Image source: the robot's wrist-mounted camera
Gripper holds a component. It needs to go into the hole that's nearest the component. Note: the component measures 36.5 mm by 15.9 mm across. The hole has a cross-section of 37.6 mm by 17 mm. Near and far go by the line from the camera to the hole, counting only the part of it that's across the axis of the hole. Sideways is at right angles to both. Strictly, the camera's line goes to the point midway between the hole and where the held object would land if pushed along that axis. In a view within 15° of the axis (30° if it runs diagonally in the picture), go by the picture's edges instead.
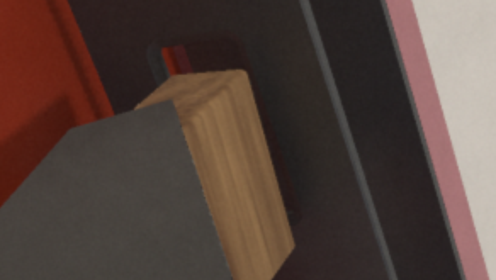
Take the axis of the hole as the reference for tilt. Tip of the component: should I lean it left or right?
Left.
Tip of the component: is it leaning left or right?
Right.
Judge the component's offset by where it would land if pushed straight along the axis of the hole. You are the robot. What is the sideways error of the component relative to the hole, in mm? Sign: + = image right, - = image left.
+4.5 mm
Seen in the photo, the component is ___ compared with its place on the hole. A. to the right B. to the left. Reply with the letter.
A
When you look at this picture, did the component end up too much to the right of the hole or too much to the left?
right
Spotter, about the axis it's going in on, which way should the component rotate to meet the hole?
Counterclockwise
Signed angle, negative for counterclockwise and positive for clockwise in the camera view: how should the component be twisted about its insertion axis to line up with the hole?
-3°
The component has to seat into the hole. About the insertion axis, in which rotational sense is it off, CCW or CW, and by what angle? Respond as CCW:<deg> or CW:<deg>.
CW:3
